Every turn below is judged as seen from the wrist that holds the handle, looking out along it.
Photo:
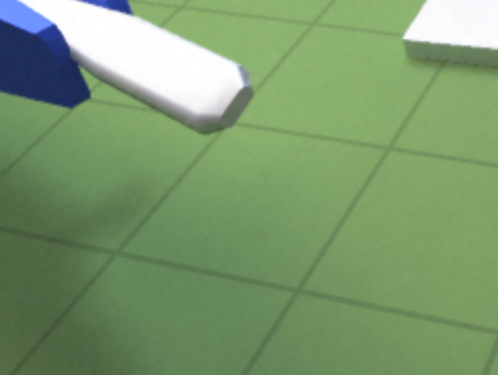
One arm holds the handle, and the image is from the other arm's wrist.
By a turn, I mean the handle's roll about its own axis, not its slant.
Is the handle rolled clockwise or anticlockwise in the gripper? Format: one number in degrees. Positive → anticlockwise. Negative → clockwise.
-28
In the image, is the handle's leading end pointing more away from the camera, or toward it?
Toward
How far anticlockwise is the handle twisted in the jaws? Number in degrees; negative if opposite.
-28
